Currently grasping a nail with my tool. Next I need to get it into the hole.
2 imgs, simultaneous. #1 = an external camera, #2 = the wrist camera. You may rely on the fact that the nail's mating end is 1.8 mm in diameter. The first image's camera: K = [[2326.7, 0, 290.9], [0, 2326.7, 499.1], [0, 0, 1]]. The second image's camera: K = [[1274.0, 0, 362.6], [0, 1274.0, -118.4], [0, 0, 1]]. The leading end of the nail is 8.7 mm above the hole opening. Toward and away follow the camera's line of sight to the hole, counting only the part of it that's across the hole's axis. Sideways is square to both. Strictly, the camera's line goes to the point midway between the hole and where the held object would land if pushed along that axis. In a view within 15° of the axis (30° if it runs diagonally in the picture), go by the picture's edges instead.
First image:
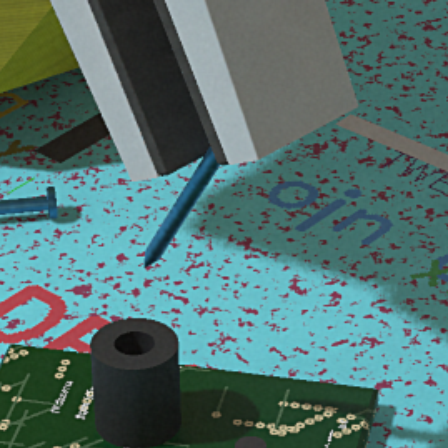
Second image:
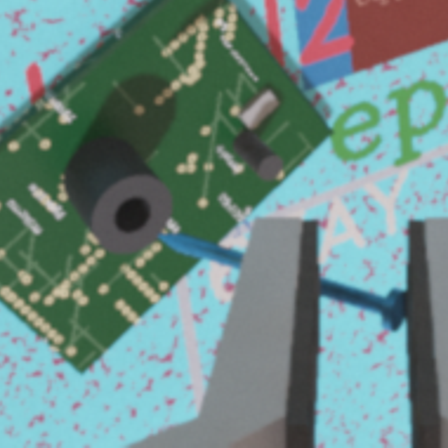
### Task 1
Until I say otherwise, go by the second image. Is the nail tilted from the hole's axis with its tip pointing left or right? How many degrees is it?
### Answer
Left, 27°
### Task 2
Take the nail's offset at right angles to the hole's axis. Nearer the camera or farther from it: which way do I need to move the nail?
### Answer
Farther from it.
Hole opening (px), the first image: [134, 343]
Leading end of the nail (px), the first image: [144, 266]
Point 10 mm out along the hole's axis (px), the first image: [130, 265]
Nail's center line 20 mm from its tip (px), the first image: [211, 162]
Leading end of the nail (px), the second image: [158, 235]
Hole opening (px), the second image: [132, 214]
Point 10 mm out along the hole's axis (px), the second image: [166, 258]
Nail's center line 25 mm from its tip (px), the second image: [367, 301]
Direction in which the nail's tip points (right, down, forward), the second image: [-0.88, -0.12, 0.47]
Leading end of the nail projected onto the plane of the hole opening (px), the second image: [130, 198]
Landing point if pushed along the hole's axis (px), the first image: [147, 334]
